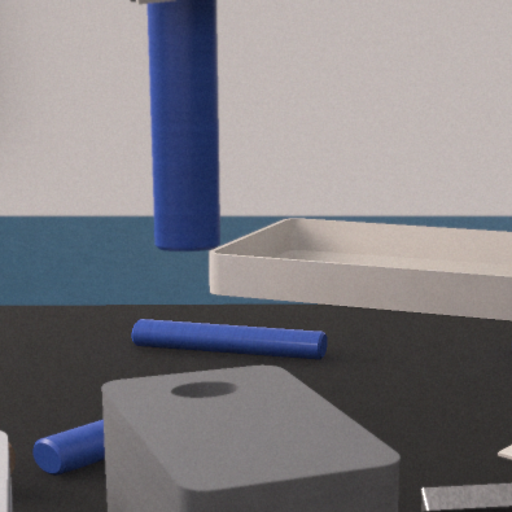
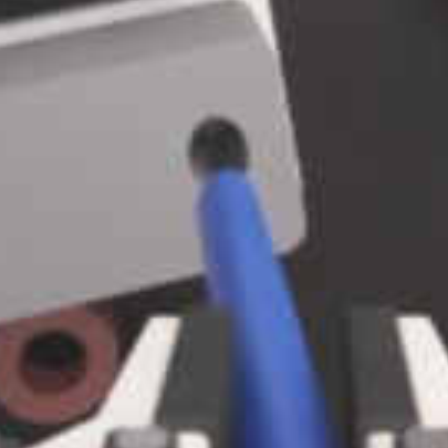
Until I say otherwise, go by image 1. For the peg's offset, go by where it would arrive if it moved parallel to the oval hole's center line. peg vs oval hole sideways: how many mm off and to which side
3.2 mm, left
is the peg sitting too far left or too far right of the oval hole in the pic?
too far left
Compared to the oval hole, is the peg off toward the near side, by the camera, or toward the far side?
Toward the near side, 2.0 mm.
